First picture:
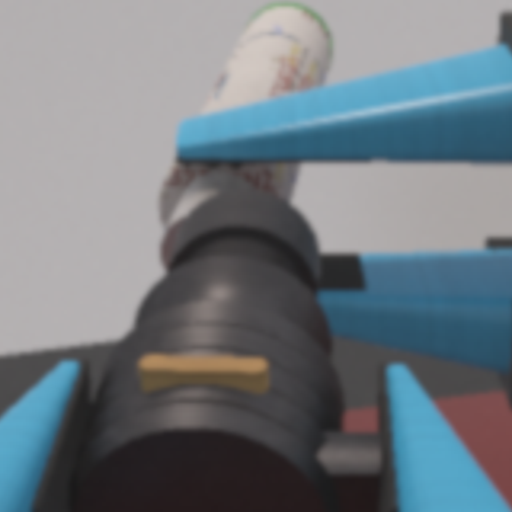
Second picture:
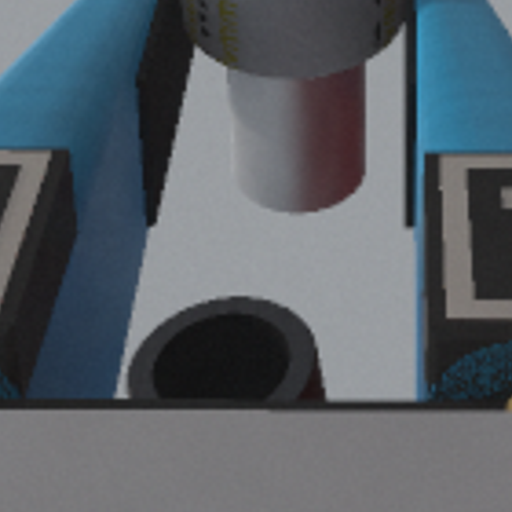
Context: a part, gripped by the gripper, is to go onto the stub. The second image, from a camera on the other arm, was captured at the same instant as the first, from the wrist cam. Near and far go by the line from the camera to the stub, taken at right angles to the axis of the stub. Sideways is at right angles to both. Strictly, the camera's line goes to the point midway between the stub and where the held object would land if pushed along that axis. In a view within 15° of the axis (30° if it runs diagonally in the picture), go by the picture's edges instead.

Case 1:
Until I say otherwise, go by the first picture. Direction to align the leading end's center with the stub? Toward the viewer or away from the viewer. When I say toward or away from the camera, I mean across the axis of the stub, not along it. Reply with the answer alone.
Away
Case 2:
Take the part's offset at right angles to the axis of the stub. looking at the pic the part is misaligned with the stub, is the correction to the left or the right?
to the left
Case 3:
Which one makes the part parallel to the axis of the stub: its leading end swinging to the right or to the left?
Right
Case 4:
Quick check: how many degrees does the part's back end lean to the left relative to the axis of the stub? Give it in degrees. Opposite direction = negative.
-4
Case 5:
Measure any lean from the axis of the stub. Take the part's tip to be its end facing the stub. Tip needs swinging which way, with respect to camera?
Away from the camera.
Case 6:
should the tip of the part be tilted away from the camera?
yes
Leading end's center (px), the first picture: [247, 254]
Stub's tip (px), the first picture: [204, 255]
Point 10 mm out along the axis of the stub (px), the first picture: [193, 281]
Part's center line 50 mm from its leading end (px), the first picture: [207, 492]
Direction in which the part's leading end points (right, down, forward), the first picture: [0.01, -0.54, 0.84]
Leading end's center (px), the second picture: [221, 364]
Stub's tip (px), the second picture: [299, 166]
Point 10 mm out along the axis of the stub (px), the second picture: [302, 241]
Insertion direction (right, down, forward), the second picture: [0.02, -0.83, -0.56]
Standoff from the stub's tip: 18 mm
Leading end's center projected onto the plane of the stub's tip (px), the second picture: [211, 229]
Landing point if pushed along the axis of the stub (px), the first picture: [263, 206]
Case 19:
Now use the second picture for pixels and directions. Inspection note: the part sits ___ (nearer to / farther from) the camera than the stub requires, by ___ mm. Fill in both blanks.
Nearer to, 8 mm
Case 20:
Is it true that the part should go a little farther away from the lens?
Yes
